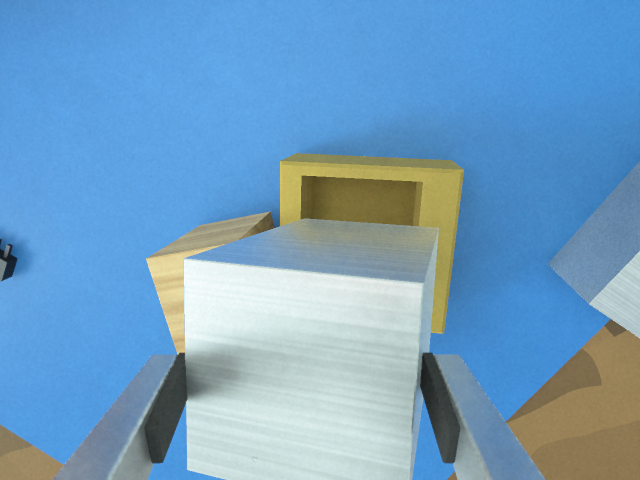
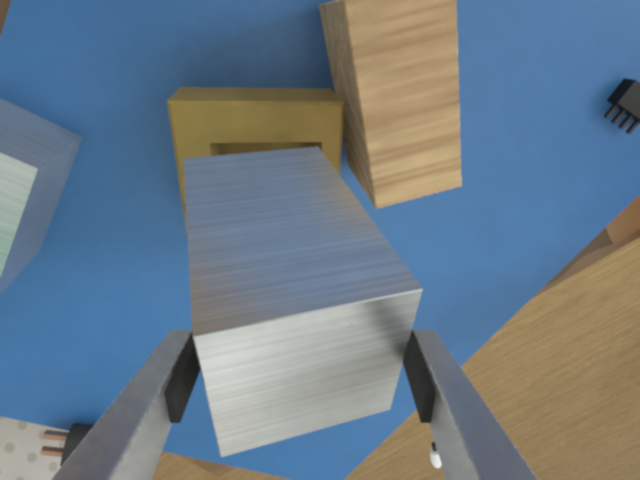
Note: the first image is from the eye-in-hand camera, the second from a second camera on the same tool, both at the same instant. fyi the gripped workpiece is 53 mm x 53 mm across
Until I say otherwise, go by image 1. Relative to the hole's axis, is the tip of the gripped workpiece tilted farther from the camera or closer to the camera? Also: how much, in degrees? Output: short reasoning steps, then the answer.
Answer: Tip at [365, 288]
50 mm back along its center line: [333, 331]
If it were straight, that would be at [358, 352]
The difference has a component of 15.0 px closer to the camera
At about 3.03 px/mm, that's 15.0 / 3.03 = 5.0 mm
Its rear end leans asin(5.0 / 50) = 6° that way, so its tip points farther from the camera
So: Farther, 6°
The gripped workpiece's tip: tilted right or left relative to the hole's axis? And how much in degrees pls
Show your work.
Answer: Tip at [365, 288]
50 mm back along its center line: [333, 331]
If it were straight, that would be at [358, 352]
The difference has a component of 27.8 px left
At about 3.41 px/mm, that's 27.8 / 3.41 = 8.2 mm
Its rear end leans asin(8.2 / 50) = 9° that way, so its tip points right
So: Right, 9°
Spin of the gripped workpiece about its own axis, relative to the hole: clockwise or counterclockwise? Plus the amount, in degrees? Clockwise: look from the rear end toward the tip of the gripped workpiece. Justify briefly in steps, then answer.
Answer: Across its tip, its midline runs from [302, 281] to [433, 295]
Matched to the hole, that would run from [302, 280] to [433, 297]
So it's rolled about 1° counterclockwise
So: Counterclockwise, 1°
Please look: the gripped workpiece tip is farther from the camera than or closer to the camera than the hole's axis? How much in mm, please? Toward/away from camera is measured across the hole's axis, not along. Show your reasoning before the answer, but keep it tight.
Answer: Image 1: tip at [365, 288], hole at [357, 236]
Image 2: tip at [257, 208], hole at [268, 193]
Let g be the gap along the axis, d the offset away from image 1's camera, and s the offset to the right in image 1
s ≈ 6.9 mm
In image 1 it looks 19.5 mm out along the axis: 0.28 g + 0.96 d - 0.06 s = 19.5
In image 2 it looks 6.0 mm out along the axis: 0.4 g - 0.91 d - 0.14 s = 6.0
Solving: g = 38.8 mm, d = 9.4 mm
So: Farther, 9.4 mm
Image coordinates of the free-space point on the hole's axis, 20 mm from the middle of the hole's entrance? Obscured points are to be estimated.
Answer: [355, 249]
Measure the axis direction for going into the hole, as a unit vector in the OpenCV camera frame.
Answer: [0.14, -0.28, 0.95]
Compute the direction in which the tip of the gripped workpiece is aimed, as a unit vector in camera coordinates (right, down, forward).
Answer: [0.29, -0.15, 0.95]
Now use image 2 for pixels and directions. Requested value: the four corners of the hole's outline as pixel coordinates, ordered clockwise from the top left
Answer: [209, 142], [322, 141], [318, 236], [219, 241]
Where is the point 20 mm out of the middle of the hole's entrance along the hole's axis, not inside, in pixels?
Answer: [270, 210]
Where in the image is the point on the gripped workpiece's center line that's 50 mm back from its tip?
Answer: [282, 286]
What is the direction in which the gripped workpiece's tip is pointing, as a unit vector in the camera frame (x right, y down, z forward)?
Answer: [-0.29, -0.57, 0.77]
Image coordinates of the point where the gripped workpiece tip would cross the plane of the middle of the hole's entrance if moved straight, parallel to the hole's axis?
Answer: [256, 176]
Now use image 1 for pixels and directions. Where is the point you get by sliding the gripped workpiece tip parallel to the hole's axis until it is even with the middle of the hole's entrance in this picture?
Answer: [369, 257]
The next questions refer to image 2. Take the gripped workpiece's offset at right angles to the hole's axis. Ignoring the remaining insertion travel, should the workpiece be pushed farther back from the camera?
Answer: Yes.
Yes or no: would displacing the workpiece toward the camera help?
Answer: No
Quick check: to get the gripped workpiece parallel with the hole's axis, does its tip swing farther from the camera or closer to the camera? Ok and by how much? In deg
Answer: Farther, 7°
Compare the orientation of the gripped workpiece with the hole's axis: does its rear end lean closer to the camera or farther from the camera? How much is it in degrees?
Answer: Farther, 7°
